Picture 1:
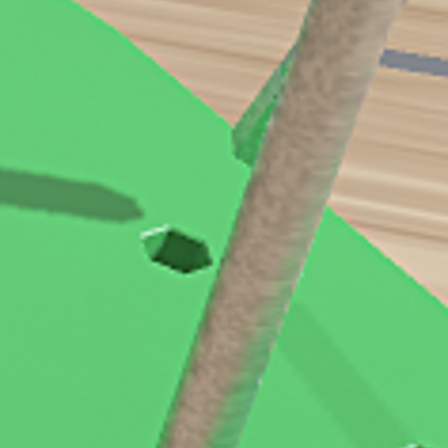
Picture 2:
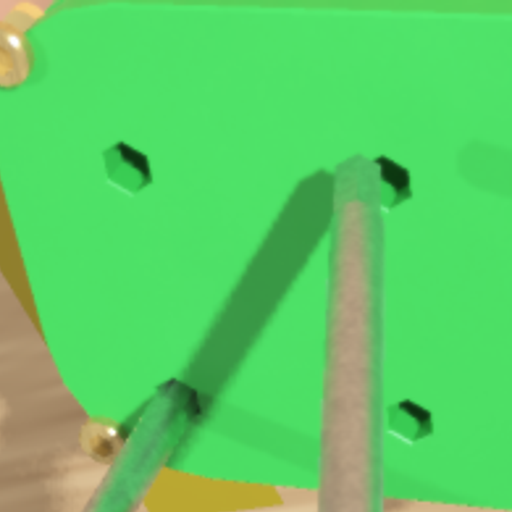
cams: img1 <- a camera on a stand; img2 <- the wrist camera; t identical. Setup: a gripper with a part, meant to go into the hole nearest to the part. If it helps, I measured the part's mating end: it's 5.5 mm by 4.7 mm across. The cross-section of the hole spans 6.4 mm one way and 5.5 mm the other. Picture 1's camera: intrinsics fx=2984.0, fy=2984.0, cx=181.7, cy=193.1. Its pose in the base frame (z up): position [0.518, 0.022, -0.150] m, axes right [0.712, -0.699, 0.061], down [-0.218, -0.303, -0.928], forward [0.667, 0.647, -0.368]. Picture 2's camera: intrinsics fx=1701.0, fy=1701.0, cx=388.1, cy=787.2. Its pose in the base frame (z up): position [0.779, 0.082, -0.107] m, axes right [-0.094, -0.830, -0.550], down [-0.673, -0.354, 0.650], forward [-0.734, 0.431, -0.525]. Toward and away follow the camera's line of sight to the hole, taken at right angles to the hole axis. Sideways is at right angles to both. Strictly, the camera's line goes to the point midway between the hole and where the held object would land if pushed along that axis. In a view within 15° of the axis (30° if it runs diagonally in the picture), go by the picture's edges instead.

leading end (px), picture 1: (255, 152)
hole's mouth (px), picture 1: (176, 249)
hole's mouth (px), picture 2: (384, 183)
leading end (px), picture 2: (358, 176)
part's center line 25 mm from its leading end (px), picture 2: (355, 309)
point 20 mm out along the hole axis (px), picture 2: (330, 281)
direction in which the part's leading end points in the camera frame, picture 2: [0.00, -0.74, 0.67]
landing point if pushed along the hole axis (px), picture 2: (382, 134)
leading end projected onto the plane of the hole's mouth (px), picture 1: (226, 236)
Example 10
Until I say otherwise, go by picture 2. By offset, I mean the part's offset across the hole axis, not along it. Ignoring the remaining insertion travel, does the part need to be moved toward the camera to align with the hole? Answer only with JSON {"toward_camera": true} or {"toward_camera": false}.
{"toward_camera": false}
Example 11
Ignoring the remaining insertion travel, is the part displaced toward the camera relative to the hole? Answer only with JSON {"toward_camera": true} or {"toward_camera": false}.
{"toward_camera": true}
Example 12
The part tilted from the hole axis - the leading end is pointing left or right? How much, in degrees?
14° left
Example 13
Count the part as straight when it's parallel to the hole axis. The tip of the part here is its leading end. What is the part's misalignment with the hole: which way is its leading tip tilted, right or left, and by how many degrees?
Left, 14 degrees
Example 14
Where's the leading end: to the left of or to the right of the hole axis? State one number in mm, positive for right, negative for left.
-2.8
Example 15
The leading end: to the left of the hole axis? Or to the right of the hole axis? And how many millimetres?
2.8 mm left
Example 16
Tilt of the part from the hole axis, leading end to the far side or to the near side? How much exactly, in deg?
9° to the far side
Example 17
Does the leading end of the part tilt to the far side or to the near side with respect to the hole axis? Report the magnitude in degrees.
9° to the far side
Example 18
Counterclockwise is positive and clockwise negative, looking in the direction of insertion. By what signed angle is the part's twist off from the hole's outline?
-5°
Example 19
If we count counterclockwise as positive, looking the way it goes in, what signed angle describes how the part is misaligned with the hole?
-5°
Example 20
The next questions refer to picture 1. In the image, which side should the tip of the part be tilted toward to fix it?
Right
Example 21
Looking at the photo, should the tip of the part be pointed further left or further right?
It should be pointed further right.
